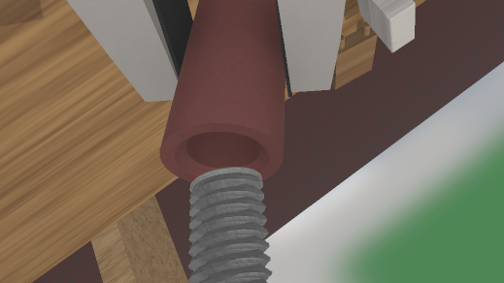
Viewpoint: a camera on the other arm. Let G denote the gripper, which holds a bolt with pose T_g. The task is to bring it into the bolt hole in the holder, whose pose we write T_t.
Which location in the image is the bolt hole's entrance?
[222, 158]
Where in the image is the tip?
[226, 181]
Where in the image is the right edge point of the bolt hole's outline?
[259, 160]
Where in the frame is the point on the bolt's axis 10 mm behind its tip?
[230, 259]
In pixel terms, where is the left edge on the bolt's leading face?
[190, 184]
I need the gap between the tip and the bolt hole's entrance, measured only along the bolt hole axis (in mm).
4.5 mm
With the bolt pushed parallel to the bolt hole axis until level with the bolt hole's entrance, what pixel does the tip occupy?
[230, 152]
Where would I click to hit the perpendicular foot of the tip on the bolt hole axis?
[218, 186]
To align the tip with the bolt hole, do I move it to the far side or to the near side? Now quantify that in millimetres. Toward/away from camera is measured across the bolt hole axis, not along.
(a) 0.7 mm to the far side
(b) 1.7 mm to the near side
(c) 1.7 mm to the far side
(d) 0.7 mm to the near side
c
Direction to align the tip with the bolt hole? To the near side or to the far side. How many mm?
far side, 1.7 mm
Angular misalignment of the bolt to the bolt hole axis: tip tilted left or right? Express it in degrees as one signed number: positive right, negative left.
-9
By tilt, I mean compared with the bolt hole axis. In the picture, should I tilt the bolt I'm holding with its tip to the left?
No
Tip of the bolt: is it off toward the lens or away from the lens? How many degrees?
Toward the lens, 6°
